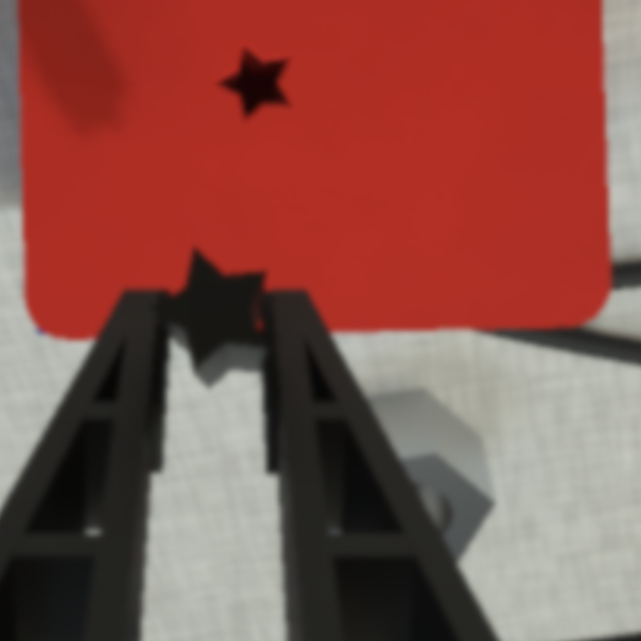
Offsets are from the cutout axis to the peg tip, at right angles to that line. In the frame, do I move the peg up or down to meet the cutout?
up
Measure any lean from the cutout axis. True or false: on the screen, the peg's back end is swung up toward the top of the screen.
True
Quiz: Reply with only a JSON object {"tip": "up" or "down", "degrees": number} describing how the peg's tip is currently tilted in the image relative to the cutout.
{"tip": "down", "degrees": 9}
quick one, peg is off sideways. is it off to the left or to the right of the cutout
to the left
